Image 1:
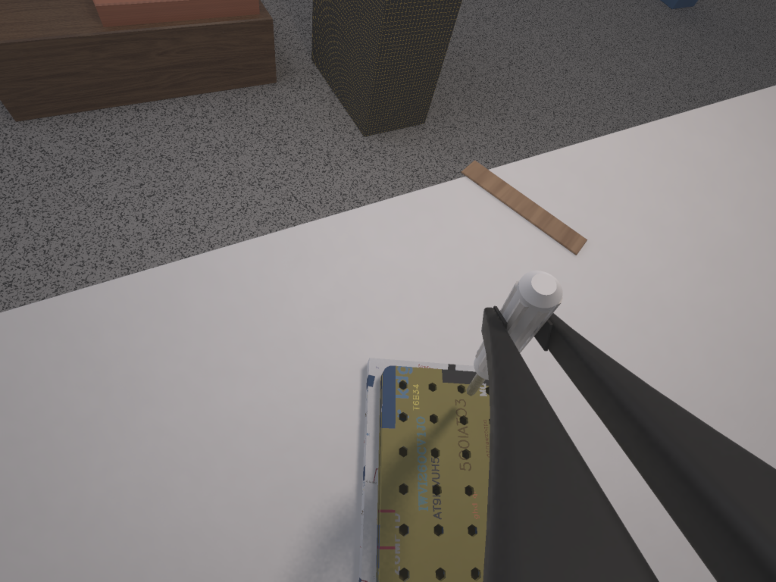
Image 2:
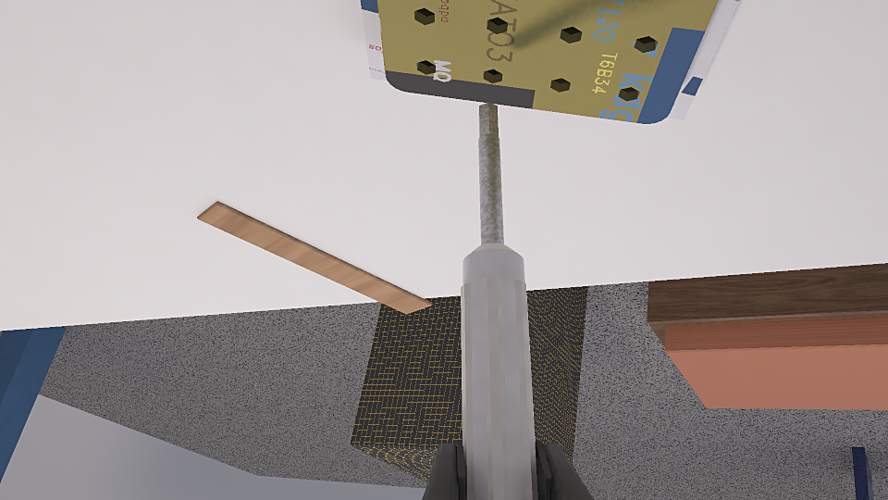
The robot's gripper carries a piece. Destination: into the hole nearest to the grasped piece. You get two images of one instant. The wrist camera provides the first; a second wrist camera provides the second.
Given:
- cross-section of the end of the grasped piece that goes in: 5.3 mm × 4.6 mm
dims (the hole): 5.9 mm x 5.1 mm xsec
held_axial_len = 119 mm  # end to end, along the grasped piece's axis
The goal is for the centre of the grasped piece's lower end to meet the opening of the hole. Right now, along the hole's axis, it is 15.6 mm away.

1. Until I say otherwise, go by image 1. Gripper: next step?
Swing the piece's rear end 9.6° to the right, pivoting on its tip. Shift the piece 0.6 mm to the right and 6.2 mm toward the top of the picture. Then slide it straight in.
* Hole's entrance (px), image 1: (461, 389)
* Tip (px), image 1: (470, 391)
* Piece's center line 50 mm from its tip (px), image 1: (491, 361)
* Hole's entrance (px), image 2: (492, 76)
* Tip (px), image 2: (487, 108)
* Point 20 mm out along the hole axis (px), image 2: (482, 136)
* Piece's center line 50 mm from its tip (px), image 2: (494, 288)
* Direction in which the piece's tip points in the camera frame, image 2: [0.00, -0.89, 0.46]
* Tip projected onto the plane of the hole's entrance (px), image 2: (496, 61)
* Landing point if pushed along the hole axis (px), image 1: (461, 399)
